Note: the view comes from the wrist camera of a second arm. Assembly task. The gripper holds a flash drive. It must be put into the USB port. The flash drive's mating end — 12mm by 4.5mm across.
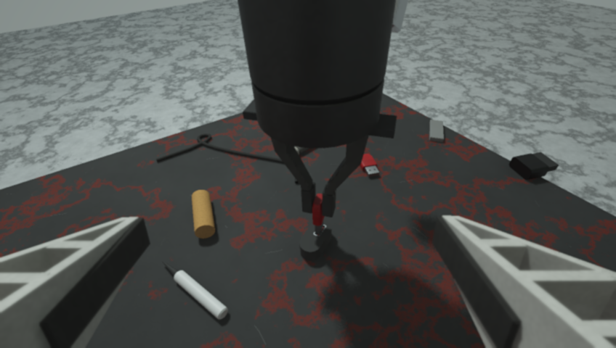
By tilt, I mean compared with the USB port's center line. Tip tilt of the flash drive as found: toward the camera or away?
As found, the tip is tilted 5° toward the camera.
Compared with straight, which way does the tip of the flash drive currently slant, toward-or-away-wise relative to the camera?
Toward the camera
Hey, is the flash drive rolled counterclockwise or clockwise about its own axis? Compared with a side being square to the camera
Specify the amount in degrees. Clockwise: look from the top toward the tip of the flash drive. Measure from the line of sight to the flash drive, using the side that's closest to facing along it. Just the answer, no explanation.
Clockwise, 15°
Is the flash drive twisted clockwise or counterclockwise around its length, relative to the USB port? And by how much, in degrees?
Counterclockwise, 14°
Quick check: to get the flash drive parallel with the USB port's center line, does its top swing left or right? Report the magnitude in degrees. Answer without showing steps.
0°
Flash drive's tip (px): [319, 229]
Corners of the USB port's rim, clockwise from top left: [320, 224], [325, 226], [318, 236], [314, 233]
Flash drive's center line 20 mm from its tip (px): [319, 211]
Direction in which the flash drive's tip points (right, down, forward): [0.03, 0.81, 0.58]
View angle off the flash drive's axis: 44°
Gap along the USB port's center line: 2 mm
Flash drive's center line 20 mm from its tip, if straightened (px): [319, 213]
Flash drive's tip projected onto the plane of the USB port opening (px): [319, 230]
